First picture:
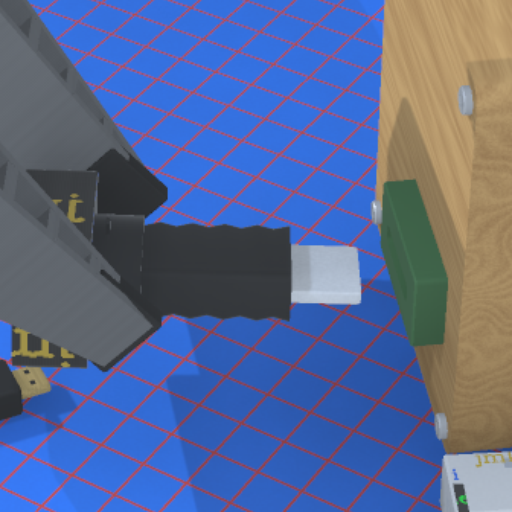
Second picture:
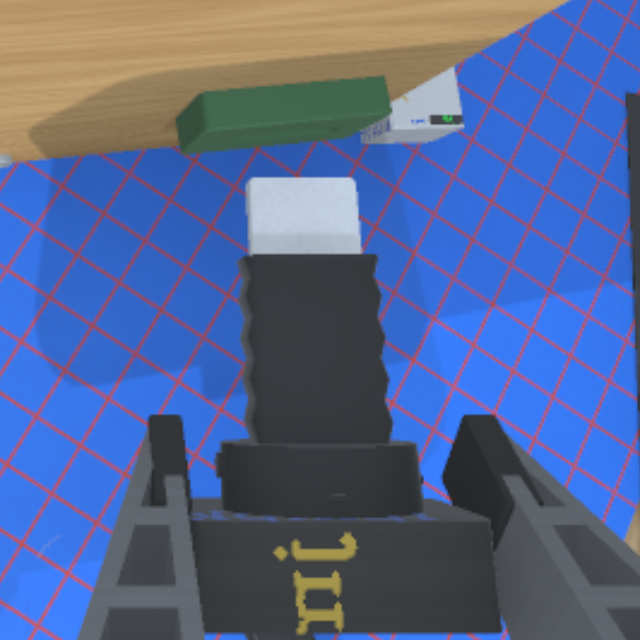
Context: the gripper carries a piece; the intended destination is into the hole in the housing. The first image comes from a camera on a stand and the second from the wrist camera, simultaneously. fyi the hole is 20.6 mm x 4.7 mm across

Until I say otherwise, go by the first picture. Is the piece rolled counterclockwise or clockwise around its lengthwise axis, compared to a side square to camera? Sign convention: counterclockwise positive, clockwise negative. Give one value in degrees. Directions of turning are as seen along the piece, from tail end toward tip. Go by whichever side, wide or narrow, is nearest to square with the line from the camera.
-31
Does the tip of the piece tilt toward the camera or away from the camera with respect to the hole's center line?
toward
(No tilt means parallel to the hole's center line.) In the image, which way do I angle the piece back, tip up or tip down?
Tip up
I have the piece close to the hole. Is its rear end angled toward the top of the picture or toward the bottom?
Top
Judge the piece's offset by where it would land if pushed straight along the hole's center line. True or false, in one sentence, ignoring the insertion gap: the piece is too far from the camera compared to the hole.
False, it is not too far from the camera.
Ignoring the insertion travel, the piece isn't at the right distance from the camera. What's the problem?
It's too close to the camera.
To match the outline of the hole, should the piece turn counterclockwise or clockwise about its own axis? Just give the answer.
clockwise
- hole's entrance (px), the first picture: (396, 263)
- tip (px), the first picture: (358, 275)
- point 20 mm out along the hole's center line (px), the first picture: (300, 272)
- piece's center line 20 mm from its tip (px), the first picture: (260, 272)
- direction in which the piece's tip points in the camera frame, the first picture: [1.00, 0.03, 0.02]
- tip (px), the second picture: (300, 179)
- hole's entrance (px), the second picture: (283, 135)
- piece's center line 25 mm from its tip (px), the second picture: (309, 323)
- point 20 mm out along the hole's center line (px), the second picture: (304, 246)
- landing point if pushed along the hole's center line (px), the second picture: (291, 135)
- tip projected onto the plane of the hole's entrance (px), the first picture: (398, 271)
